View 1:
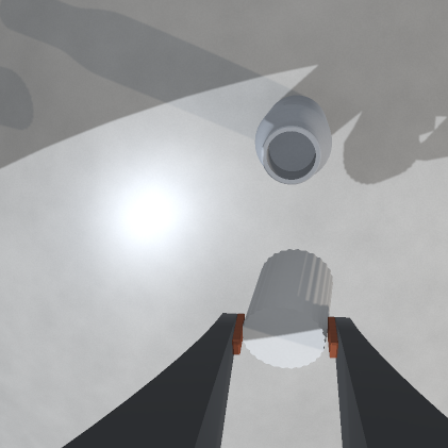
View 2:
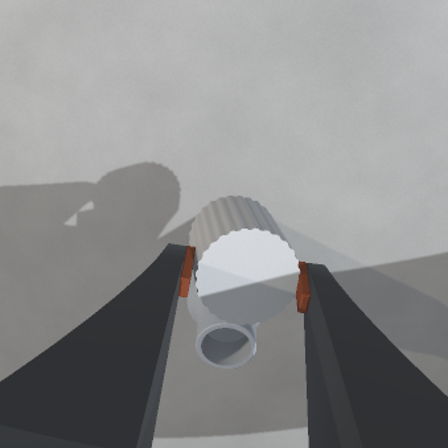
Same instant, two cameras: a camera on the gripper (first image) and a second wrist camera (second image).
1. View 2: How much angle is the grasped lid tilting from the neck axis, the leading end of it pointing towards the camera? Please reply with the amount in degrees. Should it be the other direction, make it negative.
-11
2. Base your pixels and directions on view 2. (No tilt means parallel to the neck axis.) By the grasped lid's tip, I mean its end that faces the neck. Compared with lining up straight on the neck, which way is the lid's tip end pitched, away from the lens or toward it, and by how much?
Away from the lens, 11°
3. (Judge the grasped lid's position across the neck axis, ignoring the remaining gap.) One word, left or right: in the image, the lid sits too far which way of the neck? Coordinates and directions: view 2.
right
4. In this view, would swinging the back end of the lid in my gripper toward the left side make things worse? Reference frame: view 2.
No
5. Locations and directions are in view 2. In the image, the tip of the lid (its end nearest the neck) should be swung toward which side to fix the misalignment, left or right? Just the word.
right
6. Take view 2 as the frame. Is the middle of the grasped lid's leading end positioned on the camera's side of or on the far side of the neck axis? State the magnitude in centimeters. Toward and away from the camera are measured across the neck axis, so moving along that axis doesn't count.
camera's side, 4.35 cm
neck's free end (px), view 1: [291, 155]
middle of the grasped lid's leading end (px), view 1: [296, 279]
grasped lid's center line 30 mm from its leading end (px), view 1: [283, 337]
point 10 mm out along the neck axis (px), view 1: [290, 161]
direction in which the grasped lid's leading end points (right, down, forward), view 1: [0.13, -0.46, 0.88]
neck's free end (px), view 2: [226, 347]
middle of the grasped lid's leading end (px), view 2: [233, 237]
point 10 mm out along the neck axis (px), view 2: [225, 366]
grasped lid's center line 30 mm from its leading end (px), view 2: [247, 276]
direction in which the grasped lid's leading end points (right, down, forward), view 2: [-0.15, -0.13, 0.98]
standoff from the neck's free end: 0.30 cm
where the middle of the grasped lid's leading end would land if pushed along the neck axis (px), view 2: [233, 232]
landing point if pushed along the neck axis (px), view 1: [296, 276]
